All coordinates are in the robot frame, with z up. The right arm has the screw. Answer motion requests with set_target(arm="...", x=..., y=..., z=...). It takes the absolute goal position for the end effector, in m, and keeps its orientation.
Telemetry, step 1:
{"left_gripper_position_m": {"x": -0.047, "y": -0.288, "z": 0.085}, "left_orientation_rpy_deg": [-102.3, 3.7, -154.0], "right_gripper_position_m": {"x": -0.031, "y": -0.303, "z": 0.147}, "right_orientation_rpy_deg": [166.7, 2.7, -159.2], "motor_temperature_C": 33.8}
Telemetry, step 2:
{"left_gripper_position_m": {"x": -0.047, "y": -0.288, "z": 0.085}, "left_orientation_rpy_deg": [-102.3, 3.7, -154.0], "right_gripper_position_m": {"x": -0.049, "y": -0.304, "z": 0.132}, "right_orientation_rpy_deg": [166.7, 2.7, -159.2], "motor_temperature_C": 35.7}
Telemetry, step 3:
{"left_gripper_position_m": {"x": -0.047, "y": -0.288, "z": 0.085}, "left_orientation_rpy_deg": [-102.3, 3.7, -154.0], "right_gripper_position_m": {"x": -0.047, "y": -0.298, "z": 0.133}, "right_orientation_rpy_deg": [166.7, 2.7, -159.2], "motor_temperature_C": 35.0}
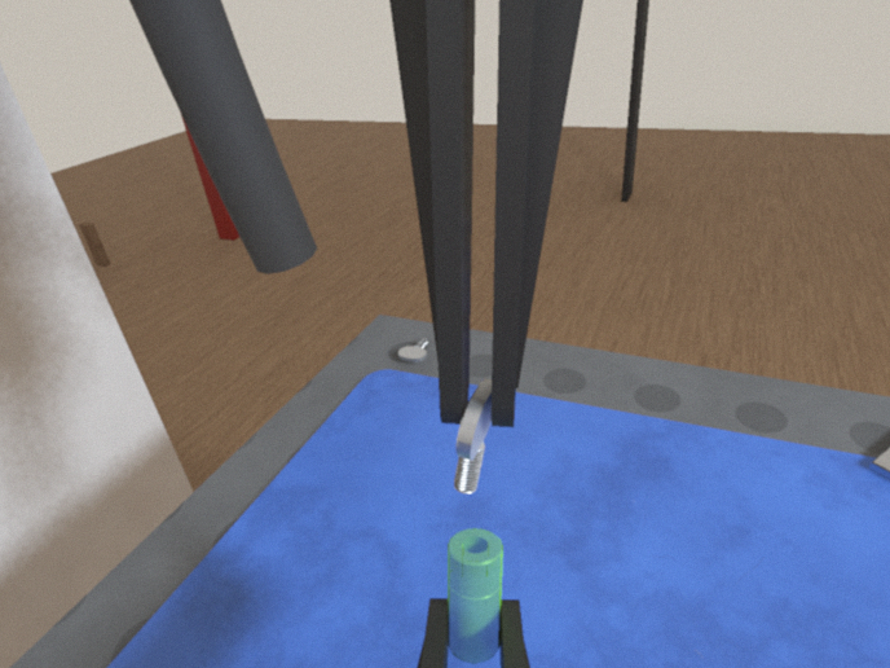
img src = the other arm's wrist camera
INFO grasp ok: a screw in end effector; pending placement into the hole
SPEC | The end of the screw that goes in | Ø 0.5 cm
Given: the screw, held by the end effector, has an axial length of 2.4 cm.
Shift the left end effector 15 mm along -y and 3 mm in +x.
set_target(arm="left", x=-0.044, y=-0.303, z=0.085)
